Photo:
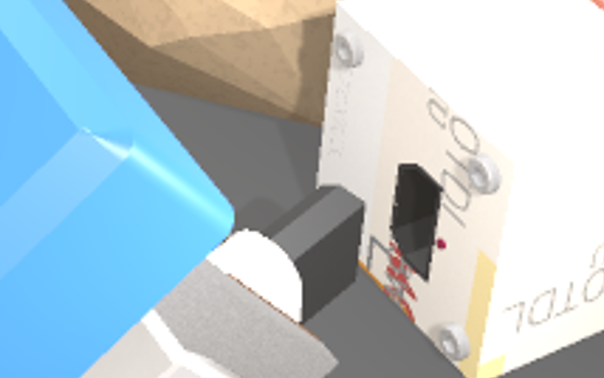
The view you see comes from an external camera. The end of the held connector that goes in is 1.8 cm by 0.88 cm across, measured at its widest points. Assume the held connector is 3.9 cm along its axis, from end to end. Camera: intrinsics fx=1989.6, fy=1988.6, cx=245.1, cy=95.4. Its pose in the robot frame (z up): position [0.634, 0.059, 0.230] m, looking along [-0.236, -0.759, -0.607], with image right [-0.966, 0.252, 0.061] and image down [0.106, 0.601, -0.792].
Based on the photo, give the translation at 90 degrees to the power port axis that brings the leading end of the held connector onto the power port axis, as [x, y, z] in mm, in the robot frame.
[0.1, -0.2, -4.2]
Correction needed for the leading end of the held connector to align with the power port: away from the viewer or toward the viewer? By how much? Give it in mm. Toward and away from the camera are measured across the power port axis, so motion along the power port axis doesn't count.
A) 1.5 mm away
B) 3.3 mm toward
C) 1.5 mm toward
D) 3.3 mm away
D
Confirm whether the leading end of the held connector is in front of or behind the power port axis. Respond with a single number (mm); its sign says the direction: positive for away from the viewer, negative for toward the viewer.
-3.3
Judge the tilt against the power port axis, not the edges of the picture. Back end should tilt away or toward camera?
away
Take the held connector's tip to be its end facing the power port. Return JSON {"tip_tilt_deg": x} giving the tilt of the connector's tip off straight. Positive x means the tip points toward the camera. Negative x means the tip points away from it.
{"tip_tilt_deg": -7}
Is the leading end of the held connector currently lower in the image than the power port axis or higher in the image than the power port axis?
Higher
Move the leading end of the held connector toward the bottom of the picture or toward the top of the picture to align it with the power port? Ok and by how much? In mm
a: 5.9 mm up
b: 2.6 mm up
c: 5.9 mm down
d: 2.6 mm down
d
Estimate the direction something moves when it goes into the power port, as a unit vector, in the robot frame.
[-0.95, -0.30, 0.00]
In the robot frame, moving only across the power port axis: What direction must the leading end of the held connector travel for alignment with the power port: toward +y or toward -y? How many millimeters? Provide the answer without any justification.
0.2 mm -y
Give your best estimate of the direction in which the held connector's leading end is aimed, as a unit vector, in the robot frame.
[-0.83, -0.54, 0.09]
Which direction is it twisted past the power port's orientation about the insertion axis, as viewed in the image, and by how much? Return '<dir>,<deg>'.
clockwise,4
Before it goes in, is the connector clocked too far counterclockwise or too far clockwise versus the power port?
clockwise
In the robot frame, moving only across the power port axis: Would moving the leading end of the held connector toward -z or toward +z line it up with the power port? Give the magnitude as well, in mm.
4.2 mm -z
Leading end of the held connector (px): [340, 226]
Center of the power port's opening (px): [414, 216]
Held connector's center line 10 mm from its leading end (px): [297, 261]
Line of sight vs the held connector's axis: 56 degrees
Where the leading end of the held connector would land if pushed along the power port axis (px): [418, 197]
